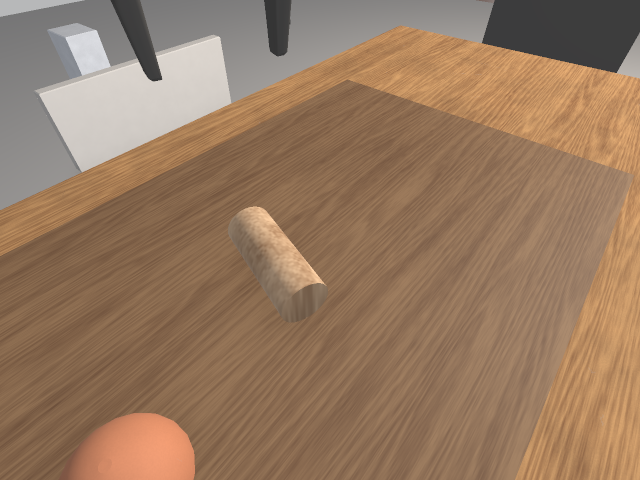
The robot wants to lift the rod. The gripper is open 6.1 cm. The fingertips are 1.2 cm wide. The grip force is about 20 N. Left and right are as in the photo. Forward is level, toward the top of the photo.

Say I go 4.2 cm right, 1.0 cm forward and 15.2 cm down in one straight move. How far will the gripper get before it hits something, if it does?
About 11.2 cm
